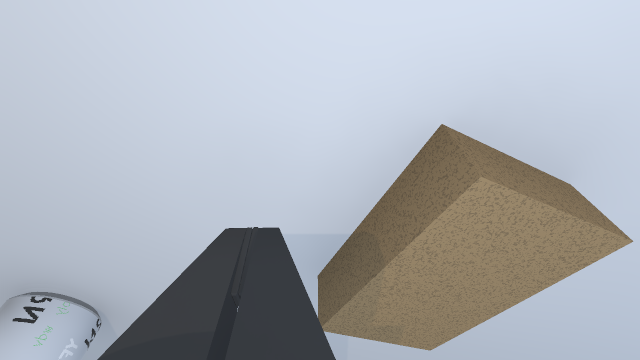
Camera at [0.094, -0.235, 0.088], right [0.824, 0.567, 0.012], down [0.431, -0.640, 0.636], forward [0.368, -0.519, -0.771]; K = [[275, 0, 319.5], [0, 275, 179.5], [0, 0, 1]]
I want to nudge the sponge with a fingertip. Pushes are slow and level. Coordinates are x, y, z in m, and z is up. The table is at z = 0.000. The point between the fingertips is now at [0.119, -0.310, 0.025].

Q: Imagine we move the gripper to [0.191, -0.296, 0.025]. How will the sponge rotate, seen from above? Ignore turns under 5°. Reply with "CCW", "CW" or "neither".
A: neither

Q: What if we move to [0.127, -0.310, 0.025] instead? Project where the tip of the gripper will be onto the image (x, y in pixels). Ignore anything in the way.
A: [274, 241]
